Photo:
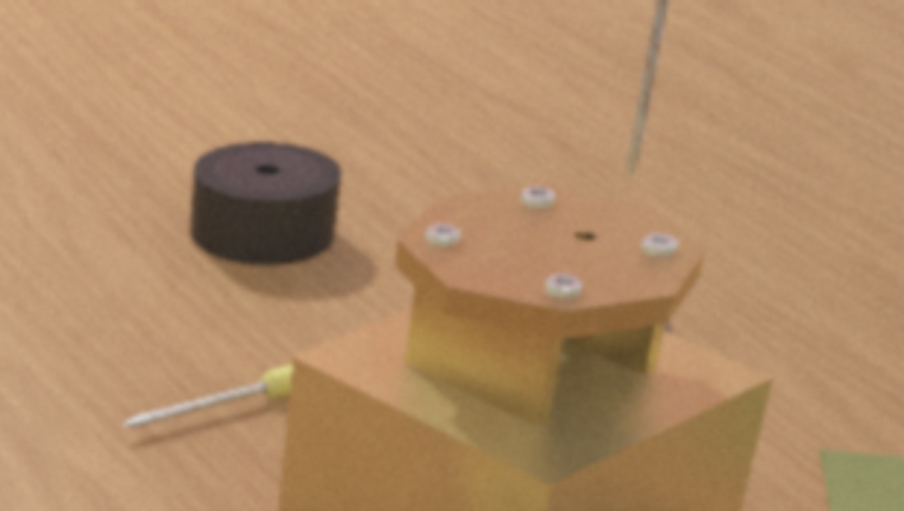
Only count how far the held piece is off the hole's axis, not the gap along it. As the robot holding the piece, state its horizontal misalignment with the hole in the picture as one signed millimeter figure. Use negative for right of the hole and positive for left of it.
-5 mm
